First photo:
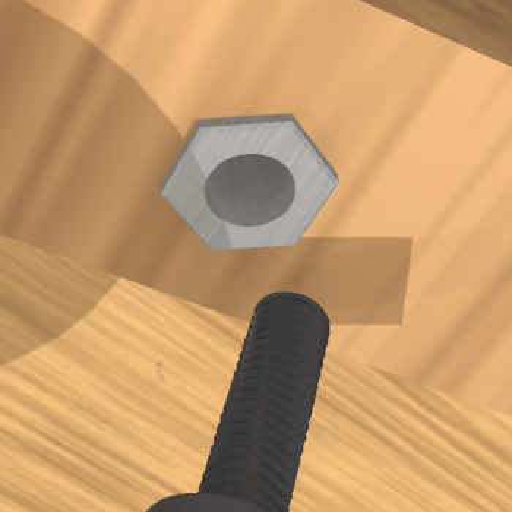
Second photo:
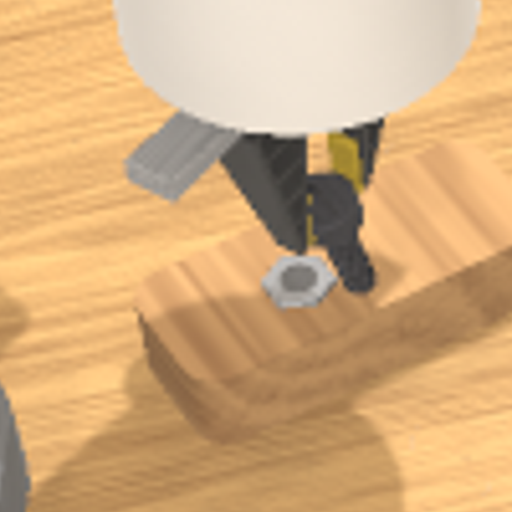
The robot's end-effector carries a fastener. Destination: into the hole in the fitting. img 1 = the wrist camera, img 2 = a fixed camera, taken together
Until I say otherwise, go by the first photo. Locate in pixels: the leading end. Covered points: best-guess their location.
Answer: (292, 319)

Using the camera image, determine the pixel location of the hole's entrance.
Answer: (249, 190)

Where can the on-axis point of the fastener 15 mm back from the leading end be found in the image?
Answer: (260, 437)

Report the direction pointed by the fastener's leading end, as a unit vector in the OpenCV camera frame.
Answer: [0.28, -0.51, 0.82]

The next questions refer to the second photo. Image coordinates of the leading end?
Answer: (360, 280)

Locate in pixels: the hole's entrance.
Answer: (298, 278)

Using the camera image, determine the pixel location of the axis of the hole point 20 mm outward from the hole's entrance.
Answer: (287, 214)

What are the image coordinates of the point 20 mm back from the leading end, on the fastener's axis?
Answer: (338, 235)

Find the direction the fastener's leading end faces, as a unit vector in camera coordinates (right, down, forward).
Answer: [0.15, 0.38, 0.91]

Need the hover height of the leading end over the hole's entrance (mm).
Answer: 3

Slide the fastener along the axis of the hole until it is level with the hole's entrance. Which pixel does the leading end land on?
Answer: (361, 288)

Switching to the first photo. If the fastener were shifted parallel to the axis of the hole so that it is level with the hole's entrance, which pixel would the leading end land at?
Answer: (290, 301)

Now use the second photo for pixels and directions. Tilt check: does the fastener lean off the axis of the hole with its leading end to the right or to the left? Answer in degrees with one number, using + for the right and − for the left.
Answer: 9.8

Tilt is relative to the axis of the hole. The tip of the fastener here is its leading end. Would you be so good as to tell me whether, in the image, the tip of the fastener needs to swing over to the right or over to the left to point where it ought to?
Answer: It needs to swing 9.8° over to the left.

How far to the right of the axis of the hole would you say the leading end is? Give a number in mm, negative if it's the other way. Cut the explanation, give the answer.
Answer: 14

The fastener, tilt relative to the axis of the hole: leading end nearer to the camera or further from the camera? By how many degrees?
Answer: 13.1° further

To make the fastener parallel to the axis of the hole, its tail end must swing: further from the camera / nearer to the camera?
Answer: further

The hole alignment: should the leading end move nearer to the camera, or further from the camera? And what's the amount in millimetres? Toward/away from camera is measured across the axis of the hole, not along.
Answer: 6 mm further

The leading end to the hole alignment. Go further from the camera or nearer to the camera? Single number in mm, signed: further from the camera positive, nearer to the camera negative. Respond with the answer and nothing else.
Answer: 6
